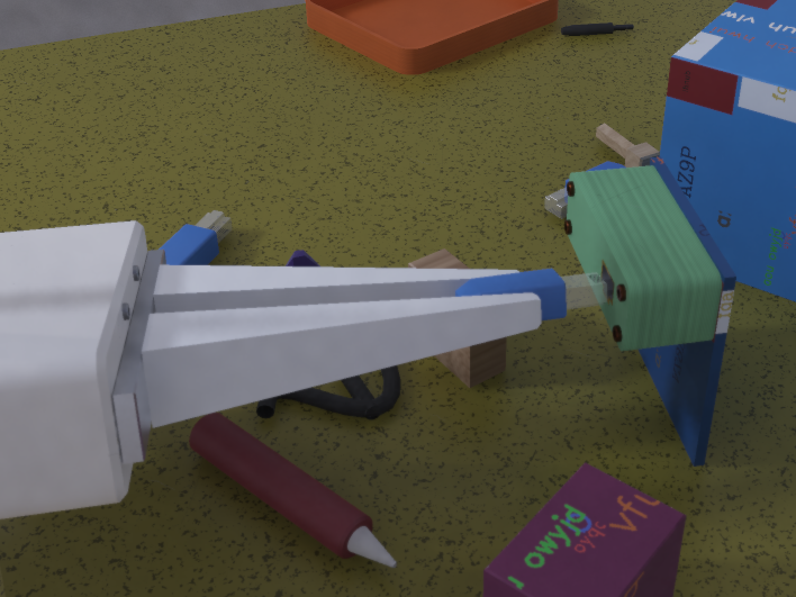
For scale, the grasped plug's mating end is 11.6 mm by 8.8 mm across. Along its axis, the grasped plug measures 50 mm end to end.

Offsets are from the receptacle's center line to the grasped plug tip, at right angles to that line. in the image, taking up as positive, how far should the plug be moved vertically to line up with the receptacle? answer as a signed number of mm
+1.5 mm
